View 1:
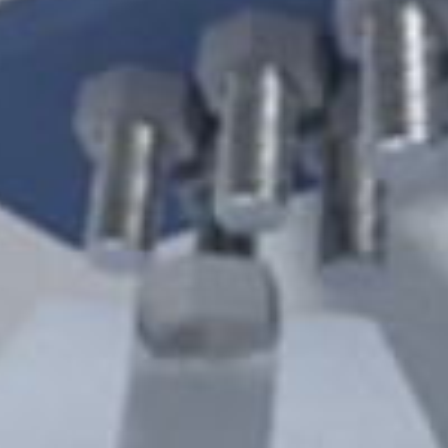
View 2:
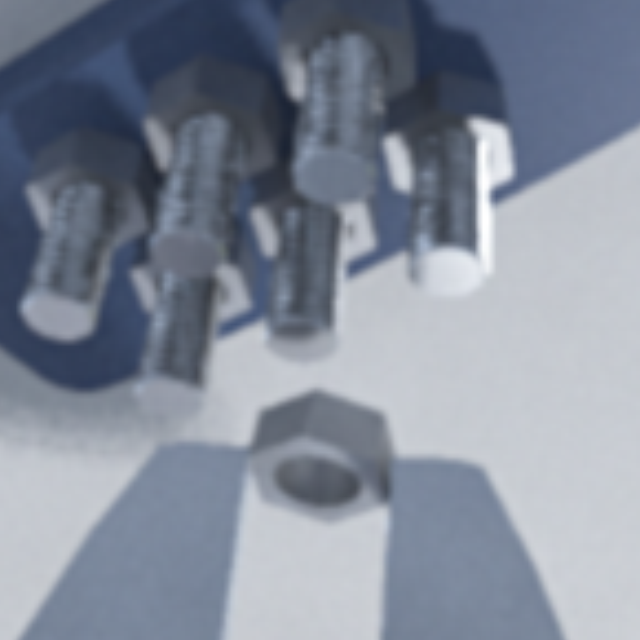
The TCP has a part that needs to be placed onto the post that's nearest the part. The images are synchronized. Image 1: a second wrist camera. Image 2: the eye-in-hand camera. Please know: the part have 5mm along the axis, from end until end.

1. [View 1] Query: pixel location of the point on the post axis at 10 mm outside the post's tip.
(242, 329)

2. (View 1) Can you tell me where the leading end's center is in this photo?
(208, 278)

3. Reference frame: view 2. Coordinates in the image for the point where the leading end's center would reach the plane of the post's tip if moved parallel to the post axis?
(335, 363)

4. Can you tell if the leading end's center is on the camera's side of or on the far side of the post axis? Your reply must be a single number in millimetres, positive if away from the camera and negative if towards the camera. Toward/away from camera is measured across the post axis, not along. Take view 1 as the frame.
-2.3

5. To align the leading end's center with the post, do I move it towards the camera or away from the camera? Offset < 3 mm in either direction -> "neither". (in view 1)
neither

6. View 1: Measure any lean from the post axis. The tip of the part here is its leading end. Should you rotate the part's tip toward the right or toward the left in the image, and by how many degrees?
Toward the right, 6°

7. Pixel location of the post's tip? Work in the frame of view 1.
(251, 218)

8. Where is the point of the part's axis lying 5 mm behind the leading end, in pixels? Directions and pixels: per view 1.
(209, 338)

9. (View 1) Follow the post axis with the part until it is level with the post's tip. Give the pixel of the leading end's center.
(215, 201)

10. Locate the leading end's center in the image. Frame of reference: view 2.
(329, 431)

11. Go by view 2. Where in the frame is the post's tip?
(300, 342)

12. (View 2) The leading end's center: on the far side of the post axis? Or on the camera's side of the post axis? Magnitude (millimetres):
Far side, 2.3 mm

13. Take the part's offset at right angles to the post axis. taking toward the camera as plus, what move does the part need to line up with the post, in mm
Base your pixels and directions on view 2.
+2.3 mm
